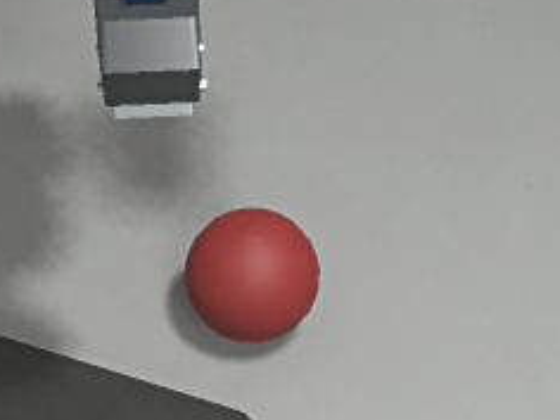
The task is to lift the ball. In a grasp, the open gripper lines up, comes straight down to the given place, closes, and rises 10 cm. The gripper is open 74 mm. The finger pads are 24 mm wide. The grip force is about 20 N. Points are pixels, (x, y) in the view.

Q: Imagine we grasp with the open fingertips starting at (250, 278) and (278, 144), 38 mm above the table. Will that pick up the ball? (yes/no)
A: no
